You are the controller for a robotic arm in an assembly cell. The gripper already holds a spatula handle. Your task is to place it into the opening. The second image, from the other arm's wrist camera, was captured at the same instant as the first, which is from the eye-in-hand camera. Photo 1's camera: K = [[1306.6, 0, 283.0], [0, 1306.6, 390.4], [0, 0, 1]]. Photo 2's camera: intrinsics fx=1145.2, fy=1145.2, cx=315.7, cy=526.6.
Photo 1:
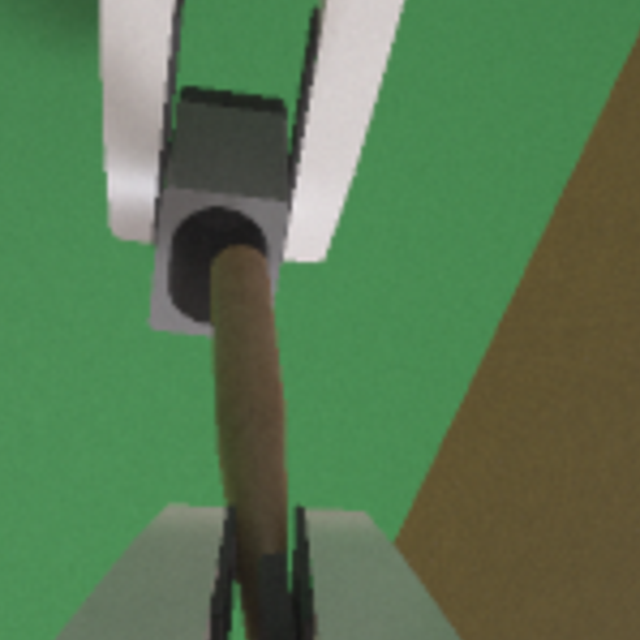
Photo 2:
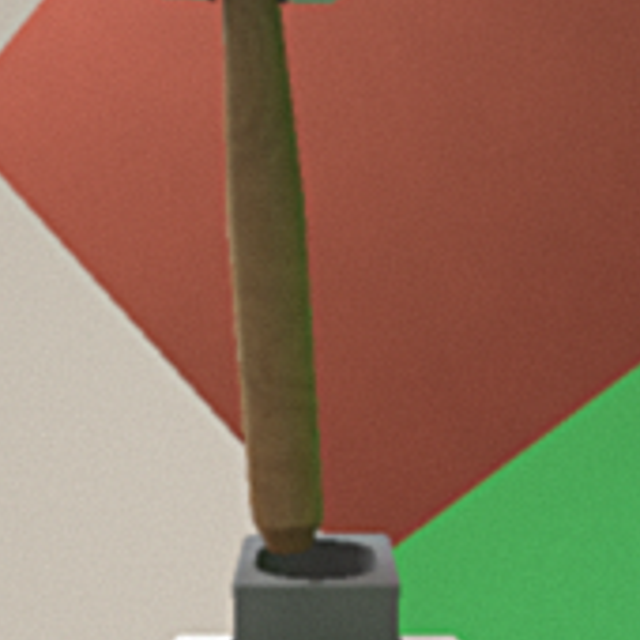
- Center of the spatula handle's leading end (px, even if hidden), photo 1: [238, 275]
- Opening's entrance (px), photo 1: [217, 267]
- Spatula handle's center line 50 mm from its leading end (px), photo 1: [254, 467]
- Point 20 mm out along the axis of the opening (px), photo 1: [211, 332]
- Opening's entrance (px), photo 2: [316, 558]
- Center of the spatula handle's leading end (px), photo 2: [288, 545]
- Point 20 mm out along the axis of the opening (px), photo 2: [316, 399]
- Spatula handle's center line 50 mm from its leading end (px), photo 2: [259, 127]
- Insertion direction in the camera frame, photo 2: [0.00, 0.97, 0.23]
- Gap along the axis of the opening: 1.6 mm
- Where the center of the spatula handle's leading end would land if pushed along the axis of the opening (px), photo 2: [288, 557]
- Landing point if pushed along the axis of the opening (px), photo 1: [238, 270]
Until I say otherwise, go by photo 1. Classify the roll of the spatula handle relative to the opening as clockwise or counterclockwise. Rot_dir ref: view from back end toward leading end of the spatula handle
Counterclockwise
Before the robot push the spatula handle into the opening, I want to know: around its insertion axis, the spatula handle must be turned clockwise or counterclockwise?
Clockwise
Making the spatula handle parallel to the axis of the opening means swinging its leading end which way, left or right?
Right
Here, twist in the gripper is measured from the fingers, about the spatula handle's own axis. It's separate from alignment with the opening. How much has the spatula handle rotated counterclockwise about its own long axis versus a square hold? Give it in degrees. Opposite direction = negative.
0.0
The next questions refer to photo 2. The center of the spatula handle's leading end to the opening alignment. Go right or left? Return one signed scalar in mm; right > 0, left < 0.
3.5
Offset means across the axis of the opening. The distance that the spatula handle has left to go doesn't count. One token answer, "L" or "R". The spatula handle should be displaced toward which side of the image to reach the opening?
R
